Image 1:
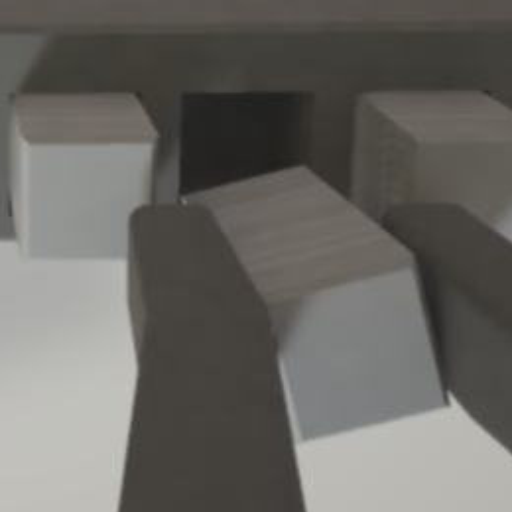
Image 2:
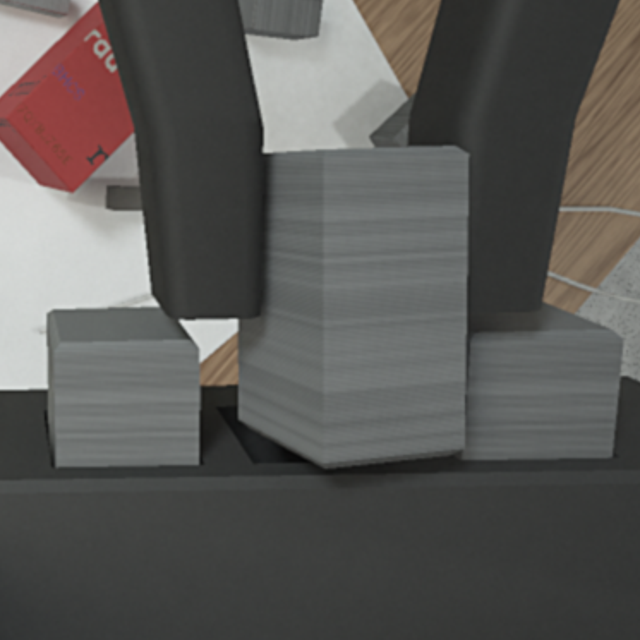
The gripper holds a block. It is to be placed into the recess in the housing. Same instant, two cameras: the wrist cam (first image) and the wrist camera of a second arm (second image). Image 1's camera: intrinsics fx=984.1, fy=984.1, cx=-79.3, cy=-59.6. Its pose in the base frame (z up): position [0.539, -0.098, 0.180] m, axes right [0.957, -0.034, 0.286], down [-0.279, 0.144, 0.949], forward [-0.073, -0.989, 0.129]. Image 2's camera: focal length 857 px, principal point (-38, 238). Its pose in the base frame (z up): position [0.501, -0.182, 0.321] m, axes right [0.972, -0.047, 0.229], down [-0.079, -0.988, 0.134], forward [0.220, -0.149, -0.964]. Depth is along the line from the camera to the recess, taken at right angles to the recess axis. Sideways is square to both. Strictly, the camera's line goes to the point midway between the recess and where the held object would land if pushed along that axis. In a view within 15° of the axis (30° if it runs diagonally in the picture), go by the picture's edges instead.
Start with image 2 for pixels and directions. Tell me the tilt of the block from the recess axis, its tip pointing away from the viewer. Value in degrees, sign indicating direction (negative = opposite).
-6
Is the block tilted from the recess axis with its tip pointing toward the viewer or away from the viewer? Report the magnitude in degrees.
6° toward
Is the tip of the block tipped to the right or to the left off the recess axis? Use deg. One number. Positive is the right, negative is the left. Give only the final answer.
+2
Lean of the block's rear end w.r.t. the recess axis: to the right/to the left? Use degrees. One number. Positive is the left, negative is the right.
+2
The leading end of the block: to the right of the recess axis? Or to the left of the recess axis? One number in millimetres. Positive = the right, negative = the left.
+4.1
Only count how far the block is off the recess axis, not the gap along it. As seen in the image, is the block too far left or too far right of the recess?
Too far right
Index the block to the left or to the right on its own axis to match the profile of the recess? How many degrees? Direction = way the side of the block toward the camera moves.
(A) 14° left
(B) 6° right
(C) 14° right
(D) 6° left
A
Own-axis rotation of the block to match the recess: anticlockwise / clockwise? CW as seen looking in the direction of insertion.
Clockwise
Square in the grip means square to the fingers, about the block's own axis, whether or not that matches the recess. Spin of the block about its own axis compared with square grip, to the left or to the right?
Right
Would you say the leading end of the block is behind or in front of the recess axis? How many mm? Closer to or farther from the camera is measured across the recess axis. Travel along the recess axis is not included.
9.0 mm in front
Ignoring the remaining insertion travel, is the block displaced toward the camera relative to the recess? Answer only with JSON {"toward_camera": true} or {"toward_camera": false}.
{"toward_camera": true}
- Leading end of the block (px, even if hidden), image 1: (254, 237)
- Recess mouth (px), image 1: (245, 154)
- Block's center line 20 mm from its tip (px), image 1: (313, 305)
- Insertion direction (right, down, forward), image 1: [0.02, -0.17, 0.98]
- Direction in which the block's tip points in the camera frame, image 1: [0.02, -0.07, 1.00]
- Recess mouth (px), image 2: (304, 431)
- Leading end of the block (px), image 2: (343, 440)
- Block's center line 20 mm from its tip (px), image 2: (344, 254)
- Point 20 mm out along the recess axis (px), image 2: (310, 267)
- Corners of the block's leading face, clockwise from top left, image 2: (248, 427), (359, 417), (451, 454), (325, 468)
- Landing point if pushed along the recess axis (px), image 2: (342, 468)
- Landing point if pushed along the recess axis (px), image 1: (247, 225)
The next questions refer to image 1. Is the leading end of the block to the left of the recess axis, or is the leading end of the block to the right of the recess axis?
Right
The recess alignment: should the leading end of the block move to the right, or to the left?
Left
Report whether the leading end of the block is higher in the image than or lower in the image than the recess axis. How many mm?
9.9 mm lower
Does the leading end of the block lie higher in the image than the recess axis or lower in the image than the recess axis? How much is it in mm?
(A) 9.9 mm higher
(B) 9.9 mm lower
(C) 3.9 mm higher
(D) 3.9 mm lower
B
